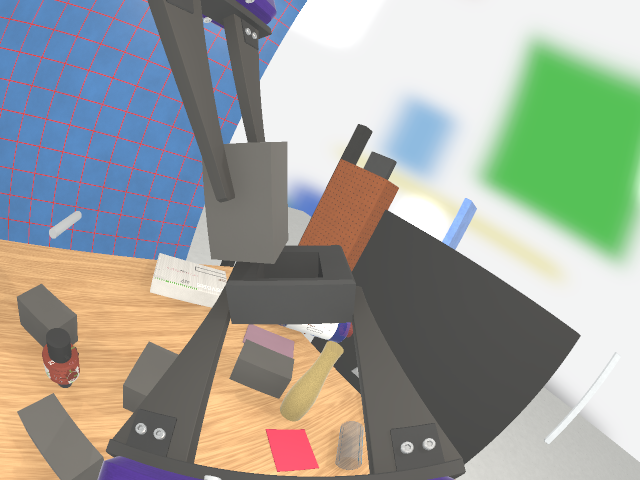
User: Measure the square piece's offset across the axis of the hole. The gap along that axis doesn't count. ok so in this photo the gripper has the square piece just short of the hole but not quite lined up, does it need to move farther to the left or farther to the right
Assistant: farther to the right
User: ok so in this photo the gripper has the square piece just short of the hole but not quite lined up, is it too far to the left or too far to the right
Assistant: too far to the left
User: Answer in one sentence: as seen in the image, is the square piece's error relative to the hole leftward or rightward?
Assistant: Its error is leftward.
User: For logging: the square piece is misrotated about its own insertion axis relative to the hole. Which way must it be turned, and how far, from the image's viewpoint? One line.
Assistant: counterclockwise 10 degrees
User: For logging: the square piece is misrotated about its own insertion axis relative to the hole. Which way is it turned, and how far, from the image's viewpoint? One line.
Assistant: clockwise 10 degrees
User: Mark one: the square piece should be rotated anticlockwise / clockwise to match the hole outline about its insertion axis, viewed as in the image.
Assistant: anticlockwise
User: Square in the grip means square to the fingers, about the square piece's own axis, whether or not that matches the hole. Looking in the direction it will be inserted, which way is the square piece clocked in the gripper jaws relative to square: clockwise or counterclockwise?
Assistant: Counterclockwise
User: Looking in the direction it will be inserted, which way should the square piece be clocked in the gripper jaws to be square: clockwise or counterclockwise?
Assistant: Clockwise
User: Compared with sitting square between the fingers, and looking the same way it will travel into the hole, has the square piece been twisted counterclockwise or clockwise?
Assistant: counterclockwise
